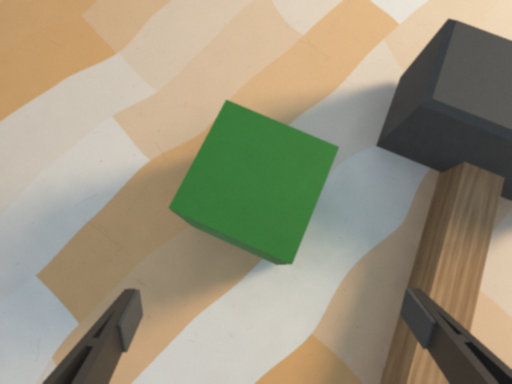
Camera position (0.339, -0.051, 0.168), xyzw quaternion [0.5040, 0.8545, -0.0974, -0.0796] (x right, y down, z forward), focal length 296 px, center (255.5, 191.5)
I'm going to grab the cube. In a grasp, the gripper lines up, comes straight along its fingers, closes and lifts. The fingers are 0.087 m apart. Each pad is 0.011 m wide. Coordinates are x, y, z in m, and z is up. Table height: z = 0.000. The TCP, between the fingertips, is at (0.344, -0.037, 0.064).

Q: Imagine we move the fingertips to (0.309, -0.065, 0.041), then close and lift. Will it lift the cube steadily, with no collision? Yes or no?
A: Yes

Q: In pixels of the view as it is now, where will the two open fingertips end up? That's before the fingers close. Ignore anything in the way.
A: (150, 188) and (345, 190)

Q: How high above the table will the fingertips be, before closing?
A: 0.041 m
